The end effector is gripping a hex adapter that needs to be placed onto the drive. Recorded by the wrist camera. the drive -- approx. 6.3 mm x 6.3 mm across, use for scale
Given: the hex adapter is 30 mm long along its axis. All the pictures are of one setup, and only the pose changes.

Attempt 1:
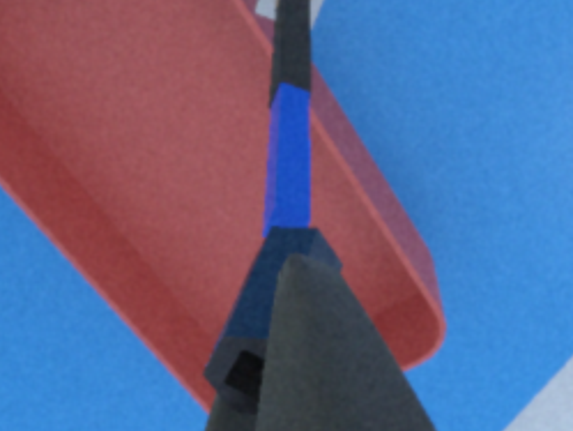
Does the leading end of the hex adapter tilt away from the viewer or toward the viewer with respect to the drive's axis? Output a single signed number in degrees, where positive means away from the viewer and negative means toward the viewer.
2.5
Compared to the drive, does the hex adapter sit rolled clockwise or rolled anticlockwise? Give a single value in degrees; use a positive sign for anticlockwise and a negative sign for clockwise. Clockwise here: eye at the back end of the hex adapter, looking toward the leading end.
-4.5
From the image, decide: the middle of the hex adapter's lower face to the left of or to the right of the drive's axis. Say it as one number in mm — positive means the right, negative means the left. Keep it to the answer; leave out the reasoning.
1.9
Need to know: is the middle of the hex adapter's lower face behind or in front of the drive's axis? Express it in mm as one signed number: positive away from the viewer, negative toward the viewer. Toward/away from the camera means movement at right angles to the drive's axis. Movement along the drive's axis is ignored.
0.9
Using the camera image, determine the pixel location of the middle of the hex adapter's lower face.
(297, 261)
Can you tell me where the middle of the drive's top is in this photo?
(286, 227)
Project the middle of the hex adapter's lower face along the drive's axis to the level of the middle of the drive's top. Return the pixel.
(298, 232)
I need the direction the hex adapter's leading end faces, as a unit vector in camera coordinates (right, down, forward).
[0.17, -0.56, 0.81]

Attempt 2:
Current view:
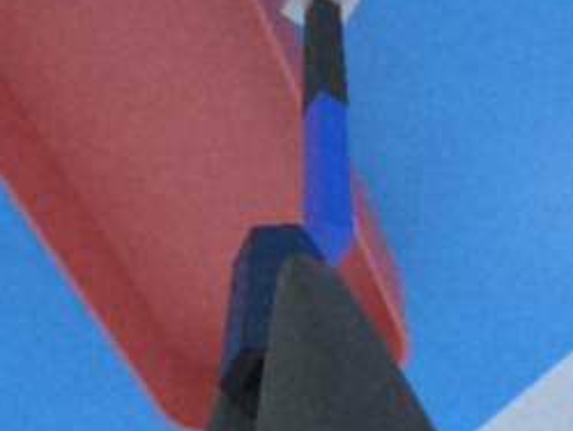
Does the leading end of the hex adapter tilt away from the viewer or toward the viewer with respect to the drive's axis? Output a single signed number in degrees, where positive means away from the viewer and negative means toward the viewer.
0.0
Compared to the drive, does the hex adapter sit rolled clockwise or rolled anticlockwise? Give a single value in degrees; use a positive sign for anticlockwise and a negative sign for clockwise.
4.2
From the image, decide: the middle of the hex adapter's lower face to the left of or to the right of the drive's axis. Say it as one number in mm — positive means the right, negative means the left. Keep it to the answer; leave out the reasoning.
-7.7
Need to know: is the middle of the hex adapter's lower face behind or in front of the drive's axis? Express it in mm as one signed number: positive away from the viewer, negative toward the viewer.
0.9
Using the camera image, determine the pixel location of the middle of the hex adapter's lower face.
(279, 258)
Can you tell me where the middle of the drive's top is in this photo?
(328, 242)
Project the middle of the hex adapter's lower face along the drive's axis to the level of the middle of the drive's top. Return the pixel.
(279, 246)
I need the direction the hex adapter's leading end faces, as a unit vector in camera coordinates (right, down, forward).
[0.00, -0.61, 0.79]
